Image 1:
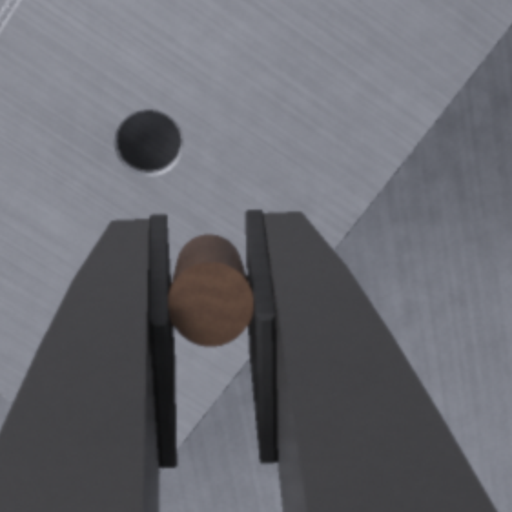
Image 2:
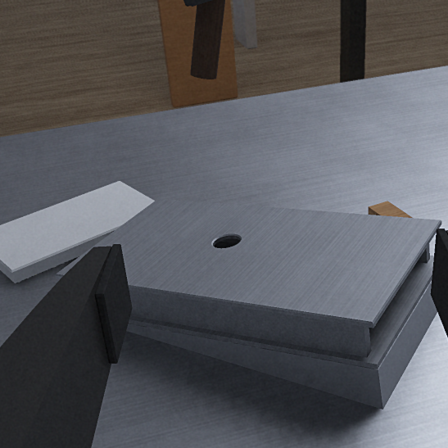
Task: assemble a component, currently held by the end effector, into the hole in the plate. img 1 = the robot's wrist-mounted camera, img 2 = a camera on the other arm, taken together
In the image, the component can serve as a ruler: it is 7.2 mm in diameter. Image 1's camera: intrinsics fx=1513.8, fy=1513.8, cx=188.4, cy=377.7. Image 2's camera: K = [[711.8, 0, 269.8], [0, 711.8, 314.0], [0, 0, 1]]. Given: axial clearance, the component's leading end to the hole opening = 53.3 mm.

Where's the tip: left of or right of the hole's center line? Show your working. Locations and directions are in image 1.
Tip at (209, 267), hole at (149, 143)
Gap along the axis ≈ 53.3 mm
Pushed straight in, it lands at (200, 118)
Its miss has a component of 51.7 px right
Scale that way ≈ 7.14 px/mm
Offset = 51.7 / 7.14 = 7.2 mm
Final answer: Right
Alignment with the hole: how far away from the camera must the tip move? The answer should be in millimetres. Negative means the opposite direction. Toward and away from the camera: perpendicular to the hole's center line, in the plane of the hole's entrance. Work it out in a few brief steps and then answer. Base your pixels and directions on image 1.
Image 1: tip at (209, 267), hole at (149, 143)
Image 2: tip at (203, 76), hole at (226, 240)
Let g be the gap along the axis, d the offset away from image 1's camera, and s the offset to the right in image 1
s ≈ 7.2 mm
In image 1 it looks 13.0 mm out along the axis: 0.31 g + 0.95 d - 0.05 s = 13.0
In image 2 it looks 44.8 mm out along the axis: 0.9 g + 0.01 d - 0.43 s = 44.8
Solving: g = 53.3 mm, d = -3.3 mm
Final answer: 3.3
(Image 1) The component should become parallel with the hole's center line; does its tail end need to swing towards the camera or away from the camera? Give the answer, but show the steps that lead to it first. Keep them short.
If it were straight, the component would be seen about 23° from end-on
It's seen about 5° from end-on
Its tail end leans 23 - 5 = 18° towards the camera, so its tip points away from the camera
Final answer: Away
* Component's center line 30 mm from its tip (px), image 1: (210, 295)
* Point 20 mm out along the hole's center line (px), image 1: (147, 192)
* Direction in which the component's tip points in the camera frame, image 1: [0.01, -0.16, 0.99]
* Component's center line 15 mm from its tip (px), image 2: (209, 17)
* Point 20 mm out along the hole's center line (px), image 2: (214, 182)
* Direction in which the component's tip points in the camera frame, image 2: [-0.15, 0.86, 0.49]
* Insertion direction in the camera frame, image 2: [0.16, 0.83, 0.53]
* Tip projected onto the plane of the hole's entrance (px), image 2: (238, 248)
